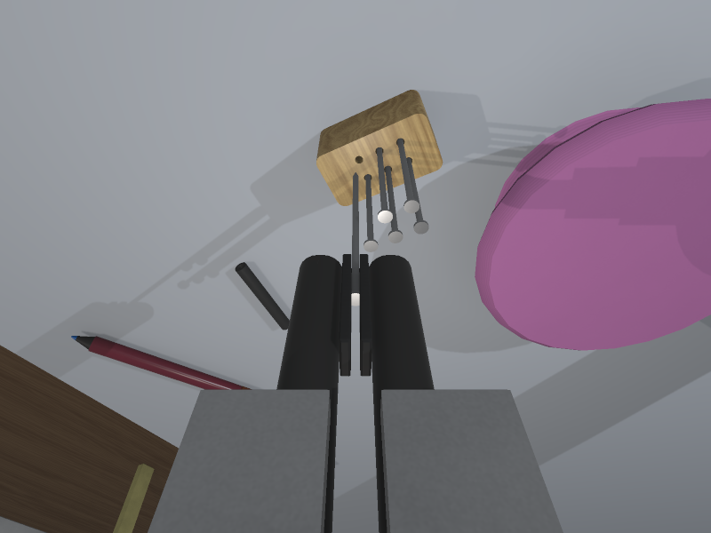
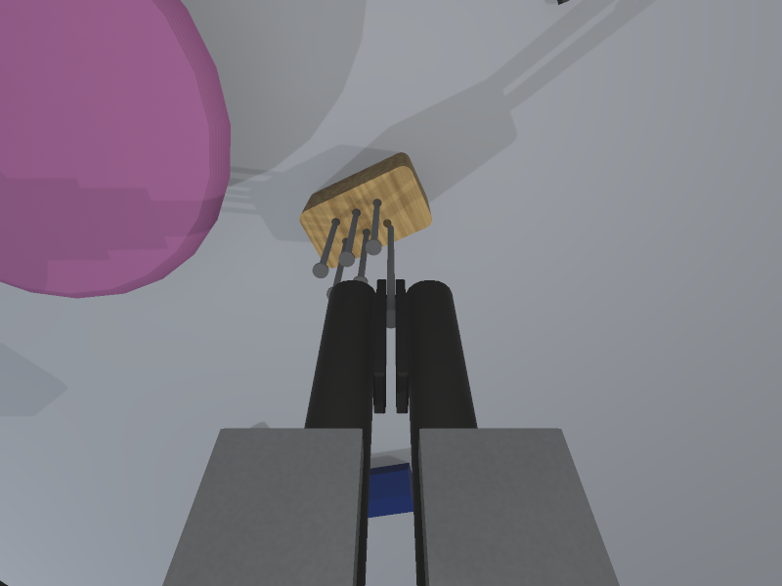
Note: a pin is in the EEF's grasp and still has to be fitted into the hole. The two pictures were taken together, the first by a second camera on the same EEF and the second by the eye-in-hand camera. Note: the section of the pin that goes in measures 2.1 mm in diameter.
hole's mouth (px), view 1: [359, 159]
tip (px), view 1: [355, 172]
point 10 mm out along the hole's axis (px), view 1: [359, 172]
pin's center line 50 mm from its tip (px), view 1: [355, 256]
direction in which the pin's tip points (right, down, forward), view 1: [0.00, -0.65, 0.76]
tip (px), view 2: [390, 225]
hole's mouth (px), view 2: [387, 223]
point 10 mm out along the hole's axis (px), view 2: [387, 232]
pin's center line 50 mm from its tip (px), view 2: [390, 286]
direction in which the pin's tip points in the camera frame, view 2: [0.00, -0.45, 0.89]
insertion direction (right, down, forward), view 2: [0.00, -0.45, 0.89]
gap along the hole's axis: 6.9 mm
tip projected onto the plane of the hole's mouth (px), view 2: [390, 218]
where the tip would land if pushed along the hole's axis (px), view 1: [355, 163]
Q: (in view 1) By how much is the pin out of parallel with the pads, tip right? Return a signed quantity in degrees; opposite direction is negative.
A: 0
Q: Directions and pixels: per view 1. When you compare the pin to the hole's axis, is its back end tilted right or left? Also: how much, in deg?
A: 0 deg
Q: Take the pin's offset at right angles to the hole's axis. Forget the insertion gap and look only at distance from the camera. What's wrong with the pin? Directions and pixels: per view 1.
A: Too far from the camera.
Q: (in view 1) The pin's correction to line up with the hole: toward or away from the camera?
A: Toward
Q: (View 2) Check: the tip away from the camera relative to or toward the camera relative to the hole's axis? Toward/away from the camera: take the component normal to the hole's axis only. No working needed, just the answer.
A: toward
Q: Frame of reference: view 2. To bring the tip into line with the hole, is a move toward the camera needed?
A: no
